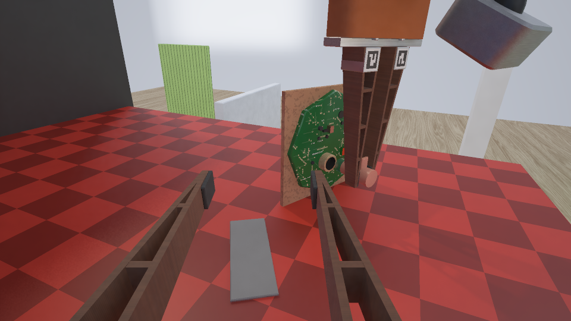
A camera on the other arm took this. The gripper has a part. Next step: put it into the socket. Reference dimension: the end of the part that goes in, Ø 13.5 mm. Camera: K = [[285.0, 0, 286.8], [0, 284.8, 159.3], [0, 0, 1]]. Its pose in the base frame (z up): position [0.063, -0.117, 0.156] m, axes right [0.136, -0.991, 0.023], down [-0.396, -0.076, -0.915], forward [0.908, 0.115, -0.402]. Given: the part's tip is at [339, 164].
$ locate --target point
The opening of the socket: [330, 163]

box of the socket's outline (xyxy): [325, 157, 335, 170]
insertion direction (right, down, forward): [-0.62, -0.33, 0.71]
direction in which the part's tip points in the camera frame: [-0.62, -0.33, 0.71]
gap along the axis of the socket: 8 mm
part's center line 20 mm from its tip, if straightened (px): [355, 171]
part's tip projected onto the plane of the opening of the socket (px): [333, 161]
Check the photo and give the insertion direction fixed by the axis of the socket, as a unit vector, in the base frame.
[0.69, 0.72, 0.00]
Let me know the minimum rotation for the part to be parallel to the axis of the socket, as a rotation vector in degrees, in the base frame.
[0, 0, 0]
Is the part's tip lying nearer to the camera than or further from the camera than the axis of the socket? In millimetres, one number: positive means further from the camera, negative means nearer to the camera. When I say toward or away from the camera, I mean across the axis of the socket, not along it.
4
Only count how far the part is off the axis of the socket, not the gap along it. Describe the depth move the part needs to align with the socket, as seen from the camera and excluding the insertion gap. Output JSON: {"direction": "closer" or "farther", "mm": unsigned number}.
{"direction": "closer", "mm": 4}
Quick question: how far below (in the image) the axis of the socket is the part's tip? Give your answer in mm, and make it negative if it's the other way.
-3
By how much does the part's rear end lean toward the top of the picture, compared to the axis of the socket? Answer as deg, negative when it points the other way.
0
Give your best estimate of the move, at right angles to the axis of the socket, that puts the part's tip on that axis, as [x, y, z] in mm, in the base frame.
[-3.3, 3.1, -0.7]
